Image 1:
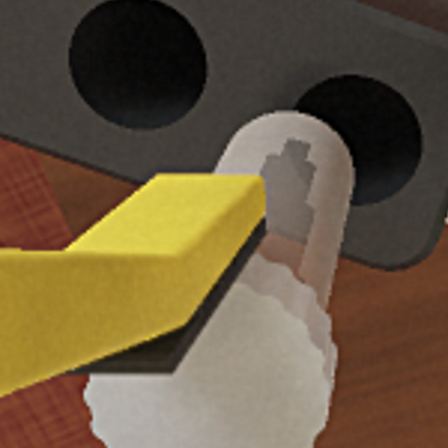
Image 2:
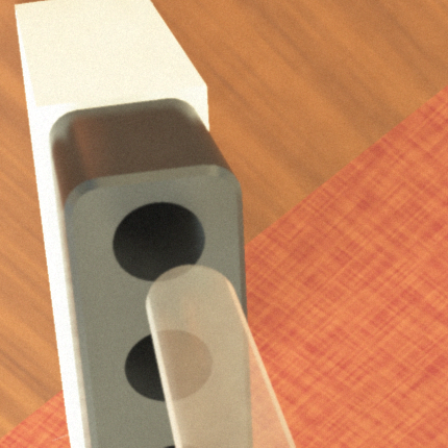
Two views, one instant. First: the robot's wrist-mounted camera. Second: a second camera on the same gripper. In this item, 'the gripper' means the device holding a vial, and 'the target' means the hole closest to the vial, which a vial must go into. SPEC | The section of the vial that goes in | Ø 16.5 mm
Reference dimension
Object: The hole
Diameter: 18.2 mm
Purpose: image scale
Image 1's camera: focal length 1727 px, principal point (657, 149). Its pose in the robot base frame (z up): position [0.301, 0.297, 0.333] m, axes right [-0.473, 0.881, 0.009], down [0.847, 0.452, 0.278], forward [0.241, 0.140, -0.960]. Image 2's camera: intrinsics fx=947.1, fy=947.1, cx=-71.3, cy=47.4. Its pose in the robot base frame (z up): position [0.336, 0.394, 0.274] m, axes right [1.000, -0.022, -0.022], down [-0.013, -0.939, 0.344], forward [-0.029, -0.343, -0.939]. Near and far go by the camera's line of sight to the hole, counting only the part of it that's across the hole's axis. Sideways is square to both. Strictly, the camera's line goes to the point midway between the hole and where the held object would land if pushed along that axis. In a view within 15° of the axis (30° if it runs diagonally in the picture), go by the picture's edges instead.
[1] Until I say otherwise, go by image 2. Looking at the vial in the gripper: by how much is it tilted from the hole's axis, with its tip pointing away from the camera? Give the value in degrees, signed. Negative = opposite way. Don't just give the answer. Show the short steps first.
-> Tip at (190, 301)
30 mm back along its center line: (221, 403)
If it were straight, that would be at (235, 415)
The difference has a component of 15.1 px nearer to the camera
At about 5.14 px/mm, that's 15.1 / 5.14 = 2.9 mm
Its tail end leans asin(2.9 / 30) = 6° that way, so its tip points further from the camera
=> 6
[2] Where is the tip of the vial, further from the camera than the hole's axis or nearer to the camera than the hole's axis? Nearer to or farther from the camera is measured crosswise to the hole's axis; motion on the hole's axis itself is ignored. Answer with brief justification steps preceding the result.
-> Image 2: tip at (190, 301), hole at (158, 242)
Image 1: tip at (288, 173), hole at (354, 140)
Let g be the gap along the axis, d the offset away from image 2's camera, and s the offset to the right in image 2
s ≈ 1.5 mm
In image 2 it looks 12.0 mm out along the axis: 0.55 g + 0.83 d - 0.01 s = 12.0
In image 1 it looks -5.1 mm across the axis (right is positive): -0.91 d + 0.42 s = -5.1
Solving: g = 12.3 mm, d = 6.3 mm
=> Further
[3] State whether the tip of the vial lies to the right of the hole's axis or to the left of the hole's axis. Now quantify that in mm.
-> Right, 1.5 mm
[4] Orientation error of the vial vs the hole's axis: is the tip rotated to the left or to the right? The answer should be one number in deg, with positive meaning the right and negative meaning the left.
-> 3
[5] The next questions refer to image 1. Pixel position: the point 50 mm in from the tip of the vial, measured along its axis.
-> (241, 302)
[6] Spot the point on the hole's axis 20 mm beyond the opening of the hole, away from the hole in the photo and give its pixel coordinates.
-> (328, 185)
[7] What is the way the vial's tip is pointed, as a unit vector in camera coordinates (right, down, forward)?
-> [-0.11, -0.24, 0.96]
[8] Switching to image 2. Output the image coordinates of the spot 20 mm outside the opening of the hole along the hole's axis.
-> (181, 302)
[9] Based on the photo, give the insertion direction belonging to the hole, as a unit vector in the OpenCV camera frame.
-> [0.02, -0.34, 0.94]
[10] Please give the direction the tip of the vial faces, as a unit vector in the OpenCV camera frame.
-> [0.10, -0.27, 0.96]
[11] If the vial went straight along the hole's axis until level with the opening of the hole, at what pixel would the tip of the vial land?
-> (176, 265)
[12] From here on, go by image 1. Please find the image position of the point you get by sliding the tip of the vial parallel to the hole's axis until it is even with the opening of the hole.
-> (306, 146)
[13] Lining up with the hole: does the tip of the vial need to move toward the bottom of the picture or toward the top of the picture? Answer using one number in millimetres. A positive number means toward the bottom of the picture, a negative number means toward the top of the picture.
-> -0.8
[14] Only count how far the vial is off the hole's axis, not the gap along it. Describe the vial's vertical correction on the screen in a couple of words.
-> Move it up
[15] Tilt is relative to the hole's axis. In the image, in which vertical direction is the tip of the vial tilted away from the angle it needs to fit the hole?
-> Down
